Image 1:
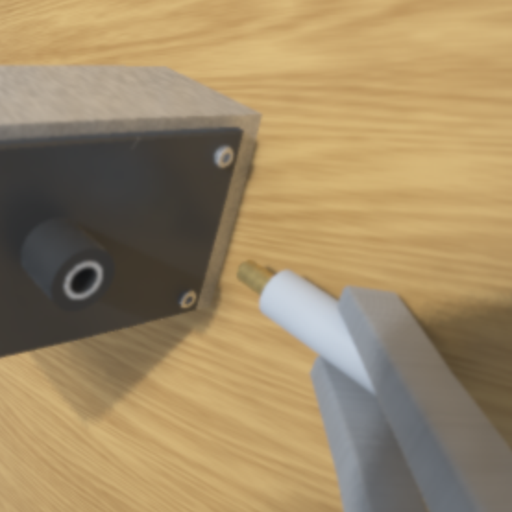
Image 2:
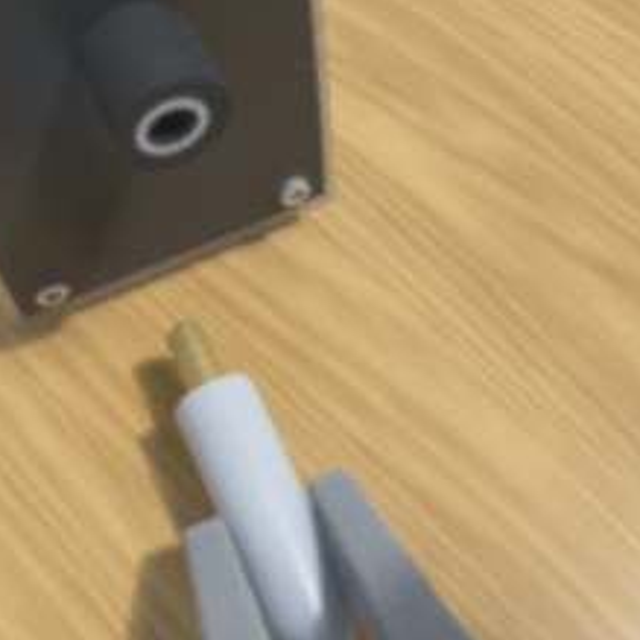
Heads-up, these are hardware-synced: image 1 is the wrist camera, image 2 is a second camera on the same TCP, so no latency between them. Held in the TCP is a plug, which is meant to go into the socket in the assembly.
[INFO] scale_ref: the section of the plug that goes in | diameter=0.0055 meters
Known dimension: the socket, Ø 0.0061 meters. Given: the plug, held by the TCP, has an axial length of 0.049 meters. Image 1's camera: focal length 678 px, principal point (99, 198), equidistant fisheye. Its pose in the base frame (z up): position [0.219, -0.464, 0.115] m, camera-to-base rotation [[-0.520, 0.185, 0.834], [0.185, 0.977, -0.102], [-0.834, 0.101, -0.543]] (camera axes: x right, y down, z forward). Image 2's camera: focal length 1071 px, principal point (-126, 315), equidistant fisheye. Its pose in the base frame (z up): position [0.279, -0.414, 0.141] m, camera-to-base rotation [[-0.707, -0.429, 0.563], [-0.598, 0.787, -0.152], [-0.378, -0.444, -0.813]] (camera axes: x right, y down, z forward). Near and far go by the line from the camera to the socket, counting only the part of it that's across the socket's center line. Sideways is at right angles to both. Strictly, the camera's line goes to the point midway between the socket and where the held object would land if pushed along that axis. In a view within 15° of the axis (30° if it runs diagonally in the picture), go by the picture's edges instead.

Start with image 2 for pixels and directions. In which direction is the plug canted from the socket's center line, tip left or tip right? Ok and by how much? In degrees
2 deg left
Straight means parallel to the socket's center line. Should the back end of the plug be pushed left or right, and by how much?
Left, 2°
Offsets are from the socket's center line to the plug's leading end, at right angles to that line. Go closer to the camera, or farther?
Closer.
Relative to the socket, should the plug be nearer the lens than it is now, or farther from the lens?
Nearer
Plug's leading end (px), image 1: (243, 268)
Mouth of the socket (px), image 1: (83, 280)
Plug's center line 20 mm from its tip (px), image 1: (308, 313)
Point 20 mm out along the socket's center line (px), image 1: (147, 344)
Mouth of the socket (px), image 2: (172, 127)
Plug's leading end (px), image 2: (181, 330)
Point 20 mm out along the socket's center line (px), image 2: (250, 284)
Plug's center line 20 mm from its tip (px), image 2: (240, 457)
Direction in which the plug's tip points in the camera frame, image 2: [-0.25, -0.80, 0.55]
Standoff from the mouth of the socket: 0.2 mm
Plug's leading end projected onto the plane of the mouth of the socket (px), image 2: (180, 328)
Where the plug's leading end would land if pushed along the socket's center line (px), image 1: (242, 268)
